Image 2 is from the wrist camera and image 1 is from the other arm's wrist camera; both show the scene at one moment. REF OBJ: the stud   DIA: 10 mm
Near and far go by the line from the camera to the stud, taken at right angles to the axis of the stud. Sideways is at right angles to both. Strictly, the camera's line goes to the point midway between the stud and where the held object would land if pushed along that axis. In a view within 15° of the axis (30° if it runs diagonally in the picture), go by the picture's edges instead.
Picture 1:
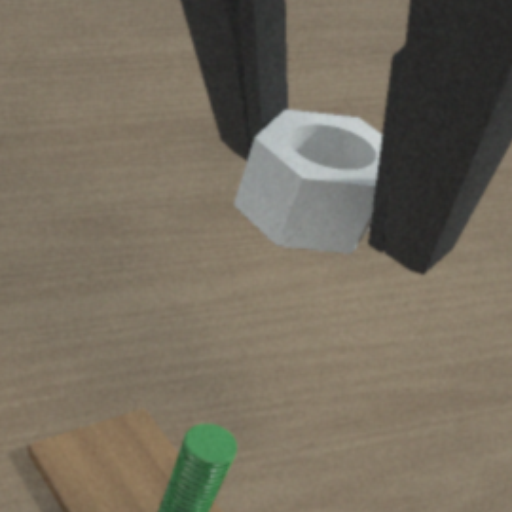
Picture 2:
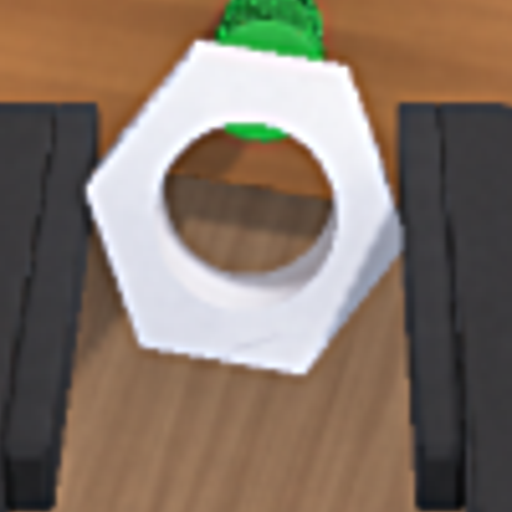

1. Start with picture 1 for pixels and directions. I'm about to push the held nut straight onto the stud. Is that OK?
Yes. It's lined up and straight, so slide it straight on.
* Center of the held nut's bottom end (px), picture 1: x=304, y=214
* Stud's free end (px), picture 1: x=211, y=441
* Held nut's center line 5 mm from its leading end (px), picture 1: x=320, y=175
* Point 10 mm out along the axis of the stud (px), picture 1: x=227, y=401
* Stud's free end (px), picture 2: x=264, y=81
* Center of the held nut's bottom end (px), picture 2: x=249, y=186
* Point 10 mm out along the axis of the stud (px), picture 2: x=261, y=101
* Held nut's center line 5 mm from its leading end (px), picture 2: x=247, y=203
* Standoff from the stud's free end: 43 mm
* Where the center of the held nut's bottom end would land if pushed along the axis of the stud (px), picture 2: x=264, y=80
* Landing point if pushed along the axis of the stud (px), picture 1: x=211, y=441
